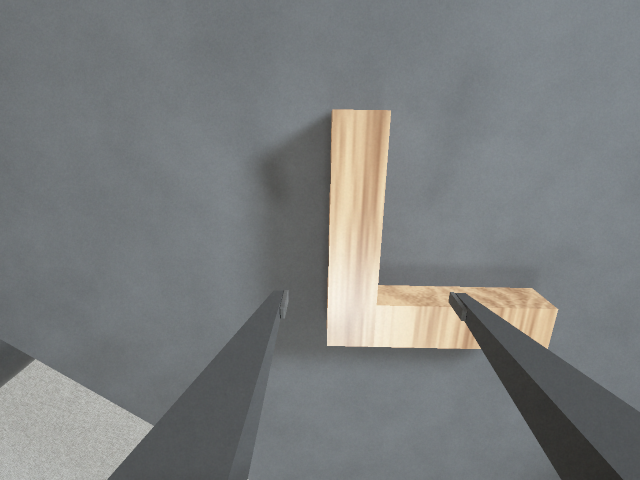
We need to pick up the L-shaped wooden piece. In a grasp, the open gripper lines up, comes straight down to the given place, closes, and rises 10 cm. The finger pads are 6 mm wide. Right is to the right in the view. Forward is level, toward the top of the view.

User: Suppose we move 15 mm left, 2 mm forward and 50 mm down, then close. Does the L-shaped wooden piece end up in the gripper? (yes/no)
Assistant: yes
